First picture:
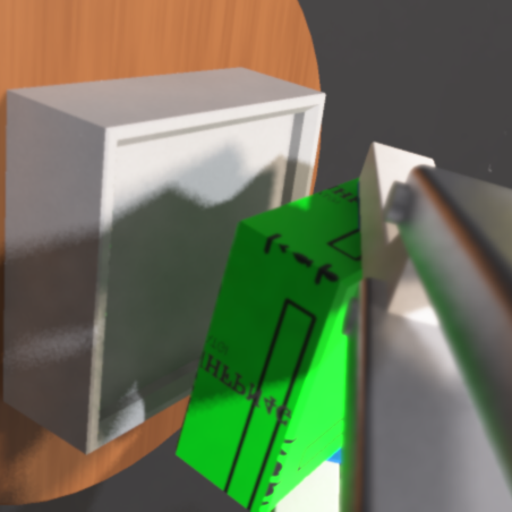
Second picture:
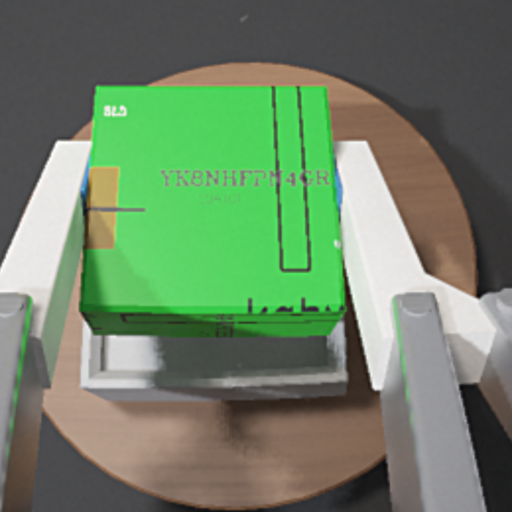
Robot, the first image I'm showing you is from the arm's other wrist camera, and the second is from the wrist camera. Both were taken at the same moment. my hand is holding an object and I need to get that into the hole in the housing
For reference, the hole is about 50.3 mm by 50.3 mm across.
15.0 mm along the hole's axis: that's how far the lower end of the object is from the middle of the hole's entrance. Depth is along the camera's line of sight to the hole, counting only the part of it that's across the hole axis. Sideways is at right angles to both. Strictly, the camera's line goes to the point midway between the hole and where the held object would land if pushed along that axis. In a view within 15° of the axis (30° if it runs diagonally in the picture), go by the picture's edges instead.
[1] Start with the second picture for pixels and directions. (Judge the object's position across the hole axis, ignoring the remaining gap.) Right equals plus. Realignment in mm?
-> -3.1 mm
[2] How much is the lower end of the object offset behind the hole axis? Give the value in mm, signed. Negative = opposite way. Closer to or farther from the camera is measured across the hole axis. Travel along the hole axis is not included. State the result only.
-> +0.3
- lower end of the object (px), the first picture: (284, 299)
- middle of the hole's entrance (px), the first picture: (217, 259)
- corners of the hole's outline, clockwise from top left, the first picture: (126, 150), (313, 114), (278, 331), (106, 427)
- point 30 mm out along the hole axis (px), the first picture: (351, 319)
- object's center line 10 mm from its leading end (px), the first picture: (328, 326)
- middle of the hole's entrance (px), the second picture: (210, 260)
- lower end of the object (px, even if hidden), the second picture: (212, 230)
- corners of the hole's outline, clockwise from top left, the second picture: (108, 166), (315, 152), (328, 364), (97, 370)
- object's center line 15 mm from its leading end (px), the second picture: (212, 200)
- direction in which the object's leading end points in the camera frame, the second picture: [0.00, 0.52, 0.86]
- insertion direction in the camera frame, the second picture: [0.15, 0.49, 0.86]
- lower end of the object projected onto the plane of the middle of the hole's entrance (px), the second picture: (222, 253)
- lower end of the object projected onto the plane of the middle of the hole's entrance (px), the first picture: (221, 270)
